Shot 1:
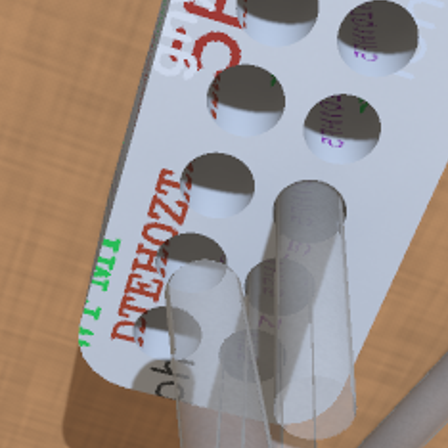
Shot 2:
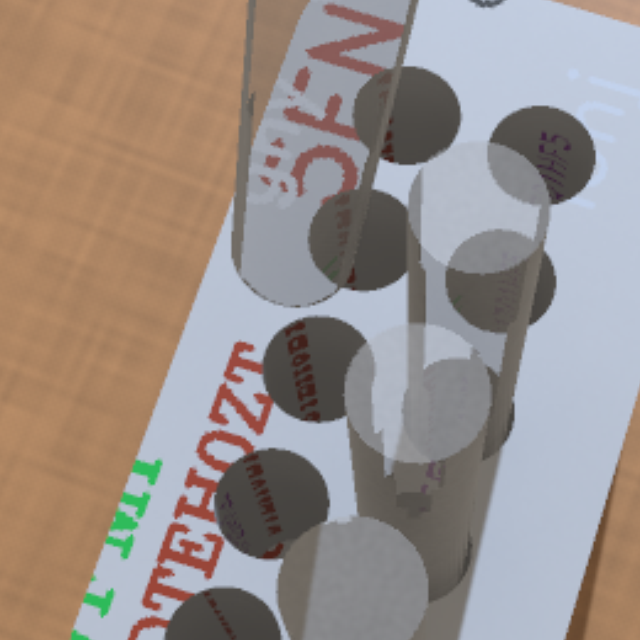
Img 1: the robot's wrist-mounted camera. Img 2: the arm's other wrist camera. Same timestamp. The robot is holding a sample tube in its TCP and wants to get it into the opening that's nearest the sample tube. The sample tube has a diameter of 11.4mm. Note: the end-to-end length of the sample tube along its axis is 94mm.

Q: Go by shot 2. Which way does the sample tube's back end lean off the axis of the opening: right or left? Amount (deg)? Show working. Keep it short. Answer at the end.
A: Tip at x=292, y=254
30 mm back along its center line: x=319, y=82
If it were straight, that would be at x=264, y=88
The difference has a component of 55.0 px right
At about 13.43 px/mm, that's 55.0 / 13.43 = 4.1 mm
Its back end leans asin(4.1 / 30) = 8° that way, so its tip points left
=> 8° right
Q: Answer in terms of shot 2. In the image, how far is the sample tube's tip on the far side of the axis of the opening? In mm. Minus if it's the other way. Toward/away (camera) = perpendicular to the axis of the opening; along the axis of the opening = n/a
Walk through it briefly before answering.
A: Shot 2: tip at x=292, y=254, opening at x=318, y=368
Shot 1: tip at x=203, y=289, opening at x=217, y=186
Let g be the gap along the axis, d the offset away from shot 2's camera, and s the offset to the right in shot 2
s ≈ -0.7 mm
In shot 2 it looks 10.8 mm out along the axis: 0.34 g + 0.94 d + 0.01 s = 10.8
In shot 1 it looks 15.3 mm out along the axis: 0.5 g - 0.83 d - 0.22 s = 15.3
Solving: g = 30.9 mm, d = 0.3 mm
=> 0.3
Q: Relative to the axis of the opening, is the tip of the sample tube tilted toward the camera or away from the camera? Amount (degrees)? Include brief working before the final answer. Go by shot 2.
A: If it were straight, the sample tube would be seen about 24° from end-on
It's seen about 25° from end-on
Its back end leans 25 - 24 = 1° away from the camera, so its tip points toward the camera
=> 1° toward
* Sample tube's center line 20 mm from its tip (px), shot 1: x=215, y=370
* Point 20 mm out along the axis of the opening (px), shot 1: x=211, y=251
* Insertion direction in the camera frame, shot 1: [0.01, -0.62, 0.79]
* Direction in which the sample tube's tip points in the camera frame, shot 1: [-0.13, -0.60, 0.79]
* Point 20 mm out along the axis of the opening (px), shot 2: x=307, y=299
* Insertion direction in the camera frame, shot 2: [-0.04, 0.22, 0.97]
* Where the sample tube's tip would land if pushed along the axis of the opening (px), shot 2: x=311, y=367
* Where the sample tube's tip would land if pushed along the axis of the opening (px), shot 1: x=212, y=184
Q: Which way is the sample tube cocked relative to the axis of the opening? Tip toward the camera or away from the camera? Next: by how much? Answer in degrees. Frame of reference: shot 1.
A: 2° away
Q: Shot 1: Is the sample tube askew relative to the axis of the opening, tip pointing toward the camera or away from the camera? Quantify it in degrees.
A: 2° away
